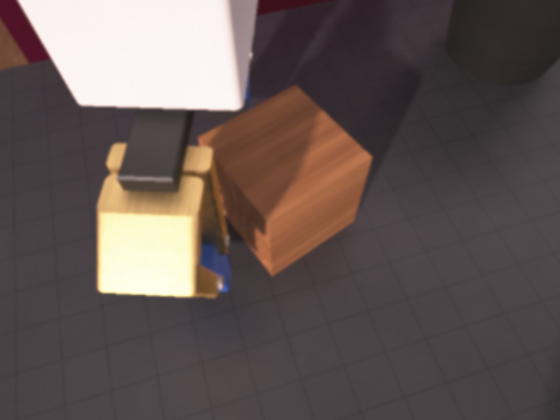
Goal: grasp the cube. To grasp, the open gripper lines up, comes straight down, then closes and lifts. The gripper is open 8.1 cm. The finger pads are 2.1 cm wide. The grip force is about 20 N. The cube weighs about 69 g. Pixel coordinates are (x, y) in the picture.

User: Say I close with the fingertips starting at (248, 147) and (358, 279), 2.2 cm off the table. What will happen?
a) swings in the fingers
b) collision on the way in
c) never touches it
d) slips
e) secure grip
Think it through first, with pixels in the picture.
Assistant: Way in: clear.
The fingers overlap it by 2.7 cm from their tips.
Width at the pads: 4.8 cm
Once gripped, the pads press on it head-on.
Weight: about 69 g
Center of mass: (283, 183), 0.1 cm horizontally from the middle of where it's gripped
The pads can hold that.
Answer: e
